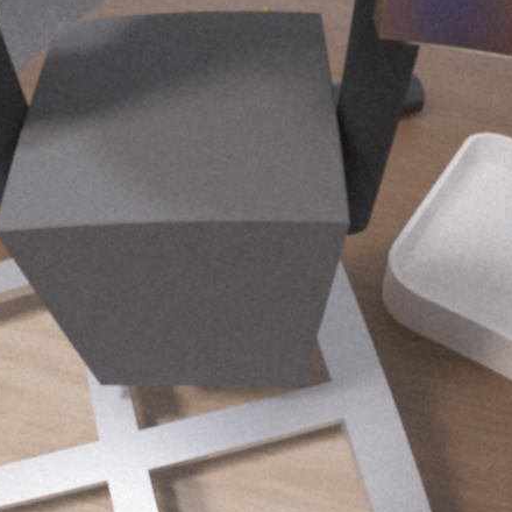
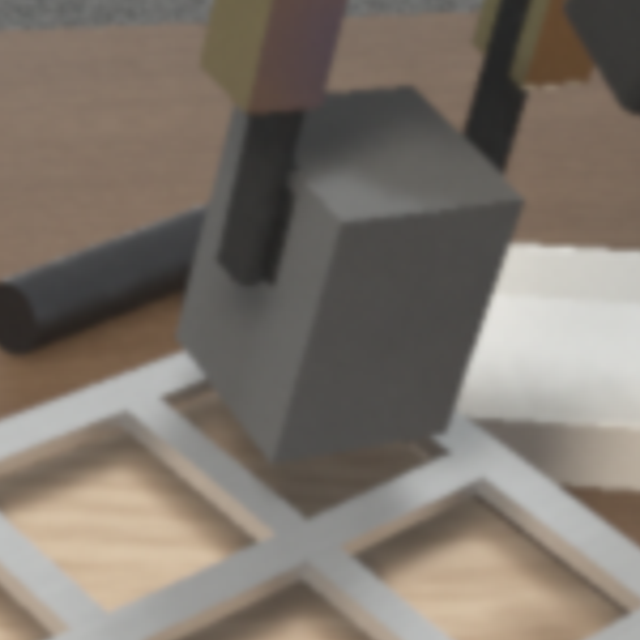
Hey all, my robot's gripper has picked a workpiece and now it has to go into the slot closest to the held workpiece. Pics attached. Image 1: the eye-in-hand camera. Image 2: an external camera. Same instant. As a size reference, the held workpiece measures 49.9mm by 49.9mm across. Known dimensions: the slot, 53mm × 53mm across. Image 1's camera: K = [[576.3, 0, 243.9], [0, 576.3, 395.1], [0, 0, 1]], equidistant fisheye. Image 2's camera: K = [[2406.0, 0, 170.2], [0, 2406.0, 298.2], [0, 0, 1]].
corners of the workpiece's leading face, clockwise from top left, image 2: (175, 338), (344, 314), (446, 434), (271, 465)
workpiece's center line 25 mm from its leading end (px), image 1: (196, 243)
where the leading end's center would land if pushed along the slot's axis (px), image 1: (205, 315)
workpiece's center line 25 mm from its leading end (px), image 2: (333, 304)
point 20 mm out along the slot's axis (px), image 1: (208, 282)
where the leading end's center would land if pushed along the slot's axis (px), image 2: (298, 423)
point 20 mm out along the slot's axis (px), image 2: (324, 360)

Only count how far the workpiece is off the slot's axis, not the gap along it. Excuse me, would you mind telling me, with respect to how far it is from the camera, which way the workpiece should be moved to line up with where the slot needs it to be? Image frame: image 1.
Nearer the camera

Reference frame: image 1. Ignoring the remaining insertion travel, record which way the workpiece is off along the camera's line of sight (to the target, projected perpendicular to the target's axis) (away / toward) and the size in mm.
Away, 1.0 mm
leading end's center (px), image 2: (309, 386)
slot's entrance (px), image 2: (305, 425)
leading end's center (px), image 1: (203, 295)

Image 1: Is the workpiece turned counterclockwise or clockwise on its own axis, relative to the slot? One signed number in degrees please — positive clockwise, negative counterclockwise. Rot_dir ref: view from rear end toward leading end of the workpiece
+15

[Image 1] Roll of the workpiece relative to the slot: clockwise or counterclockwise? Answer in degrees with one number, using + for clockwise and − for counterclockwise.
+15
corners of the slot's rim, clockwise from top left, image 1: (103, 263), (275, 222), (331, 381), (138, 431)
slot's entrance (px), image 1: (211, 317)

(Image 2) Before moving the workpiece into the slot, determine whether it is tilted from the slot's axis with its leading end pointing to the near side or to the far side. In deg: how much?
1° to the far side
